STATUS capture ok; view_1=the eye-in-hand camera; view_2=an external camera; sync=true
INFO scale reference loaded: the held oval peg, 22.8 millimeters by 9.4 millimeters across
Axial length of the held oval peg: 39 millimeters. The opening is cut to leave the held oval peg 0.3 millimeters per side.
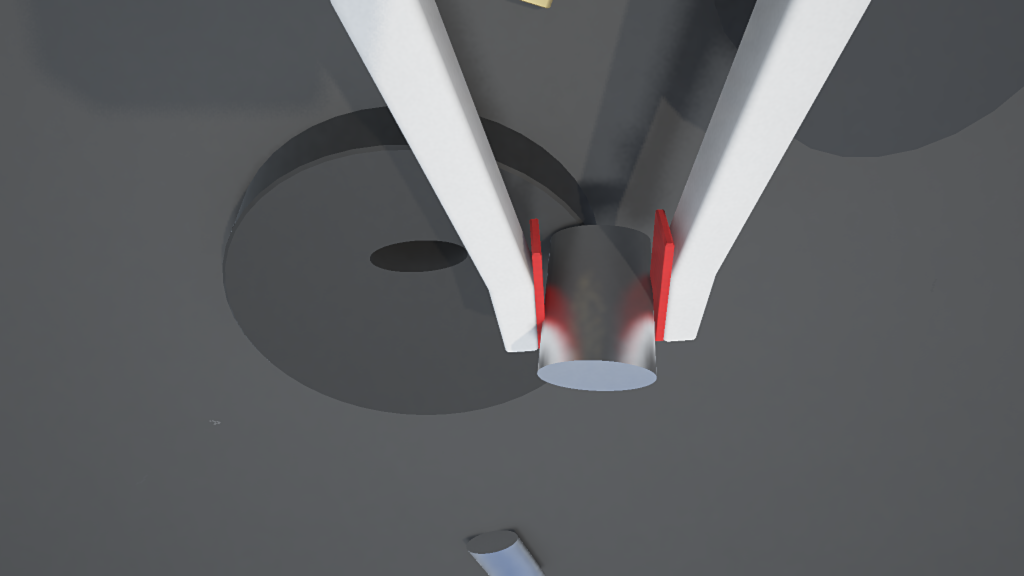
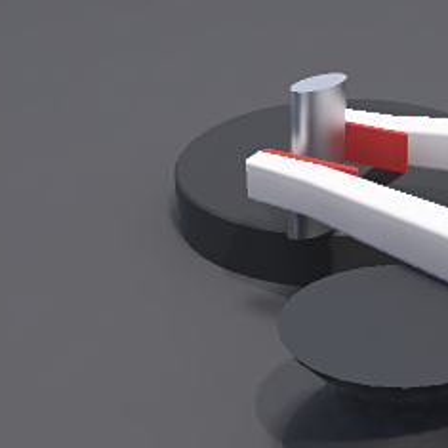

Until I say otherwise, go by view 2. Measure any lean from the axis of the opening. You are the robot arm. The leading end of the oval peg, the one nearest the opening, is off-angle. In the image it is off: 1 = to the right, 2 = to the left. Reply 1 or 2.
2
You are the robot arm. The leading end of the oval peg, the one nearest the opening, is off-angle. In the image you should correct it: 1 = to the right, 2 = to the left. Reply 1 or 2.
1
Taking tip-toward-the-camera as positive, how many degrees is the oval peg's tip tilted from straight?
7 degrees
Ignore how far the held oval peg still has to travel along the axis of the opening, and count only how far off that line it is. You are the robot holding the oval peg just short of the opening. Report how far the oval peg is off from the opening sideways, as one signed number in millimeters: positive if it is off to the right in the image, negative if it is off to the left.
-19.2 mm
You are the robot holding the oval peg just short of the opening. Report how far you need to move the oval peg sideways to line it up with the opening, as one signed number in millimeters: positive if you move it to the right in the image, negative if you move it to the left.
+19.2 mm
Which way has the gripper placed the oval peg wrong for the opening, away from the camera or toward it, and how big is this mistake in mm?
Toward the camera, 38.0 mm.
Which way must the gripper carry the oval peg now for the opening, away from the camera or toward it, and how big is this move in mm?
Away from the camera, 38.0 mm.
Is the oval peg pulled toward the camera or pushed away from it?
pulled
